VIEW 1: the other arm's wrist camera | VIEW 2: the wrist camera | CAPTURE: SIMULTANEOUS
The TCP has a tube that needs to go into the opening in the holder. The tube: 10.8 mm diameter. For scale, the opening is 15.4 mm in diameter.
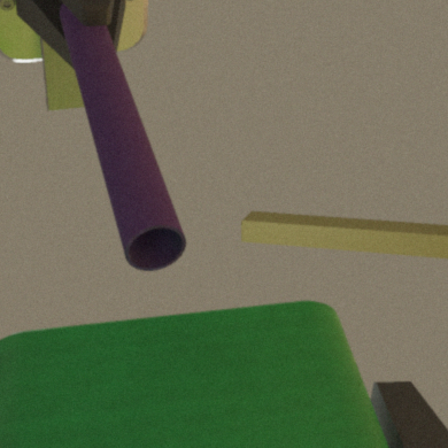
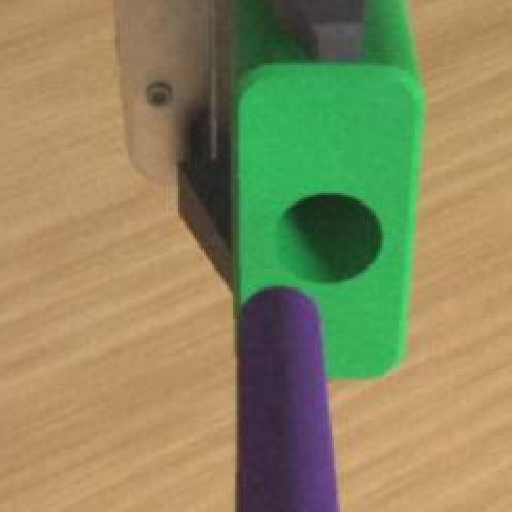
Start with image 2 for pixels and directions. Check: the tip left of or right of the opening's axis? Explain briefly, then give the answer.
Tip at [278, 321], opening at [327, 239]
Gap along the axis ≈ 18.4 mm
Pushed straight in, it lands at [277, 242]
Its miss has a component of 50.5 px left
Scale that way ≈ 7.12 px/mm
Offset = 50.5 / 7.12 = 7.1 mm
Answer: Left
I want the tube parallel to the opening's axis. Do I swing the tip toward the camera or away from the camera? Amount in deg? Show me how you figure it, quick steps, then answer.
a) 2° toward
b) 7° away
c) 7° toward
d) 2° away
If it were straight, the tube would be seen about 37° from end-on
It's seen about 30° from end-on
Its rear end leans 37 - 30 = 7° toward the camera, so its tip points away from the camera
Answer: c
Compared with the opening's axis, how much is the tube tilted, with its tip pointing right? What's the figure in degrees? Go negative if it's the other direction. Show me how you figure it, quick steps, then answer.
Tip at [278, 321]
30 mm back along its center line: [285, 460]
If it were straight, that would be at [281, 485]
The difference has a component of 4.8 px right
At about 9.05 px/mm, that's 4.8 / 9.05 = 0.5 mm
Its rear end leans asin(0.5 / 30) = 1° that way, so its tip points left
Answer: -1
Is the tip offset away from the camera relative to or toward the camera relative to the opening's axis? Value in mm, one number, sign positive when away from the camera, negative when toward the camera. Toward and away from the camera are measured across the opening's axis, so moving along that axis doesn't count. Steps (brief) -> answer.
Image 2: tip at [278, 321], opening at [327, 239]
Image 1: tip at [155, 248], opening at [165, 365]
Let g be the gap along the axis, d the offset away from image 2's camera, and s the offset to the right in image 2
s ≈ -7.1 mm
In image 2 it looks 10.2 mm out along the axis: 0.56 g + 0.83 d + 0.03 s = 10.2
In image 1 it looks 19.2 mm out along the axis: 0.82 g - 0.08 d - 0.56 s = 19.2
Solving: g = 18.6 mm, d = 0.0 mm
Answer: 0.0
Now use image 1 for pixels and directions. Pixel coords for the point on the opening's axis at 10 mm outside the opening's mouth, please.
[158, 314]
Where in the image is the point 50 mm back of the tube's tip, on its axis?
[105, 92]
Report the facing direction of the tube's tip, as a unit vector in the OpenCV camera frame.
[0.27, 0.58, -0.77]
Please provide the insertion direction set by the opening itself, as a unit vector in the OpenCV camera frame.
[0.15, 0.60, -0.78]
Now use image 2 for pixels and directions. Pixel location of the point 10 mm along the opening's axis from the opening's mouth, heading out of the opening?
[330, 280]
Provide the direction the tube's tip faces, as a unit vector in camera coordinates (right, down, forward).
[-0.03, -0.51, 0.86]
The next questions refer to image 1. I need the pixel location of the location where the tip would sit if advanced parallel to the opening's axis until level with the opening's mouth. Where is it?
[169, 337]
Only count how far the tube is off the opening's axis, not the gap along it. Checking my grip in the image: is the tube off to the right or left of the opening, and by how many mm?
Right, 1.1 mm
